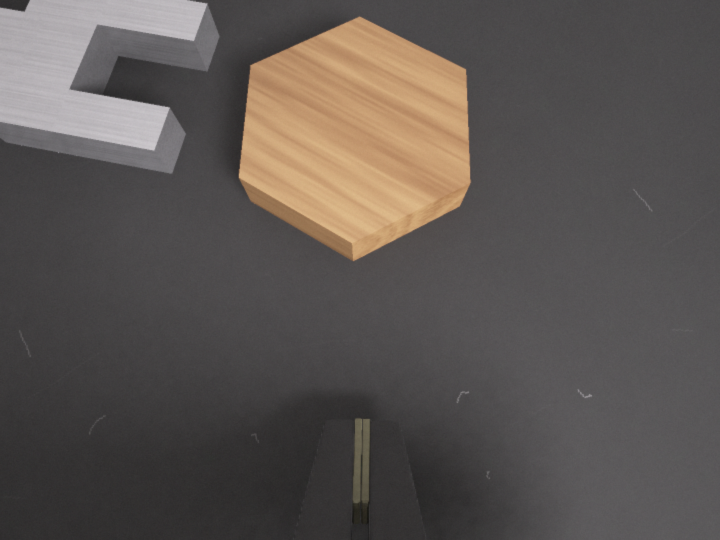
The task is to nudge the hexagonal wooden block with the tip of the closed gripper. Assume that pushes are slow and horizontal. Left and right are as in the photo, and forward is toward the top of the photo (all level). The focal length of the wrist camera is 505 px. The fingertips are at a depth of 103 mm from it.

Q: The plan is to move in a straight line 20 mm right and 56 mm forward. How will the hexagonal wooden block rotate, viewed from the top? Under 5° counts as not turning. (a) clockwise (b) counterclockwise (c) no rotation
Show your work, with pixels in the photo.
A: The push goes from (362, 429) to (446, 178).
In the photo, it goes mostly up.
The center of mass is at (356, 136).
The push's line passes right of the center of mass.
Pushing up, right of the center of mass, turns it counterclockwise.
Answer: b
